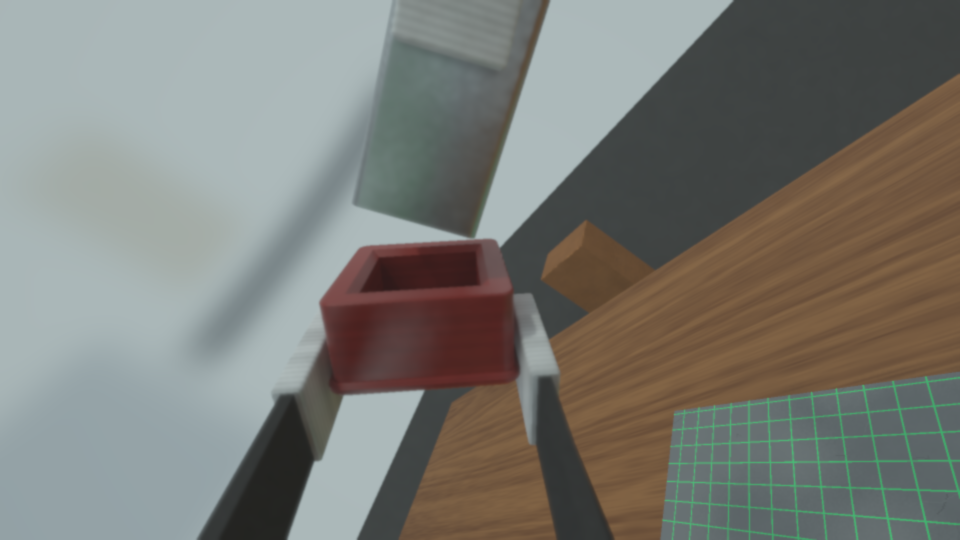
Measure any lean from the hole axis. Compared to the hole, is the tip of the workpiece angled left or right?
Left.
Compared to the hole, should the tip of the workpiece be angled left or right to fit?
Right.
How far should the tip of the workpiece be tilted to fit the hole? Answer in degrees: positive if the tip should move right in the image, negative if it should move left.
+19.5°
